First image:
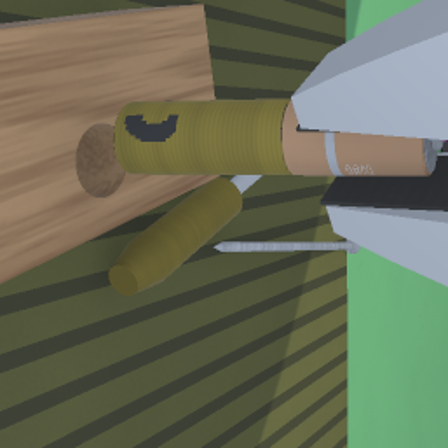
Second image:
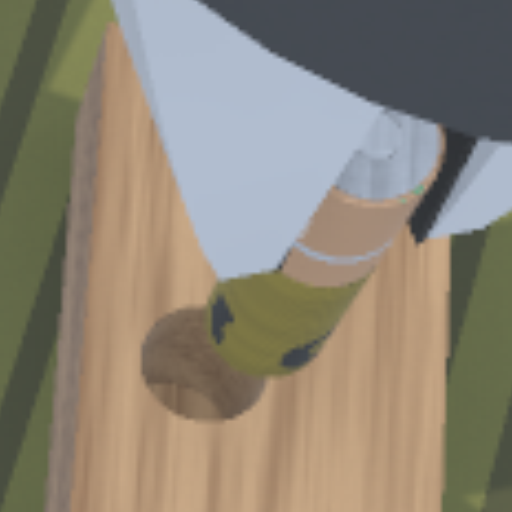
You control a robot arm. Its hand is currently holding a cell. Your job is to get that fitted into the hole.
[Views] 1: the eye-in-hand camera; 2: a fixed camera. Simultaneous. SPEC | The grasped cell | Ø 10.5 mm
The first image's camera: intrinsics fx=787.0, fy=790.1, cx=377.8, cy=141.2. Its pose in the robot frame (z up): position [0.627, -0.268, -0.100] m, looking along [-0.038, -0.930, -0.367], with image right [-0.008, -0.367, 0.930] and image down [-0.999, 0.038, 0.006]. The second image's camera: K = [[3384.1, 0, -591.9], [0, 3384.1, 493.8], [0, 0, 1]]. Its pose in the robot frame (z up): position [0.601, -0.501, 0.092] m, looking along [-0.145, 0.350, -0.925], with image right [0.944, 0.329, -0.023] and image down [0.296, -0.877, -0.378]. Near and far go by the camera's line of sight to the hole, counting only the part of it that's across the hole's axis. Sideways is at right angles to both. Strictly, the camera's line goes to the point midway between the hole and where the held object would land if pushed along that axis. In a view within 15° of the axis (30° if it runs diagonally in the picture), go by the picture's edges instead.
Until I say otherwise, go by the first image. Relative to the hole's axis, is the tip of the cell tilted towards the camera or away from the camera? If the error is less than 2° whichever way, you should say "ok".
Towards
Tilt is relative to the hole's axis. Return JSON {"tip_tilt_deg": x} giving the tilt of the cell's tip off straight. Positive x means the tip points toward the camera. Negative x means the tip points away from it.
{"tip_tilt_deg": 8}
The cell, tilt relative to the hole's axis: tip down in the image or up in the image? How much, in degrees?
Down, 1°
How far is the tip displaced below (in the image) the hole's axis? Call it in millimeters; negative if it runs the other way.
-3.3
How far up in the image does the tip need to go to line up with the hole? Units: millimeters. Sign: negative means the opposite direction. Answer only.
-3.3
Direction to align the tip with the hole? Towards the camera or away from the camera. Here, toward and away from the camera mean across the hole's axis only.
Away
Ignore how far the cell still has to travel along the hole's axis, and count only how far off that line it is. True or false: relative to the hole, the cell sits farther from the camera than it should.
False
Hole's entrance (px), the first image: (102, 160)
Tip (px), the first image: (131, 138)
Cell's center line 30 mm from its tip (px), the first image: (329, 136)
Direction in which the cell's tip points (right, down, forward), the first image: [-0.97, 0.00, 0.24]
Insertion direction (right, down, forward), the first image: [-0.93, -0.01, 0.37]
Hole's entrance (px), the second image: (204, 363)
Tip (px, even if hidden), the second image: (265, 321)
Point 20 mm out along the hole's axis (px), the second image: (251, 263)
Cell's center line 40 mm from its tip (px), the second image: (362, 158)
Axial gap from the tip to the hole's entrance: 7.1 mm
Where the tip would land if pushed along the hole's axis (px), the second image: (248, 355)
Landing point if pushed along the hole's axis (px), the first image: (92, 137)
